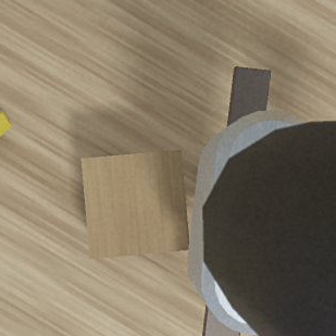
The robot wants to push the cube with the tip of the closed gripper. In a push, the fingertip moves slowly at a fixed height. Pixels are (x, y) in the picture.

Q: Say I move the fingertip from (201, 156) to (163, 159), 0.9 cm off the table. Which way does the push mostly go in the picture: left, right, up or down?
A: left

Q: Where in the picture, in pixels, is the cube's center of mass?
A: (134, 203)

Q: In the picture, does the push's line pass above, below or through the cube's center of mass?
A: Above it

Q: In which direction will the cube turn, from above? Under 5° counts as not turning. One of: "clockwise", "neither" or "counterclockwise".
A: counterclockwise
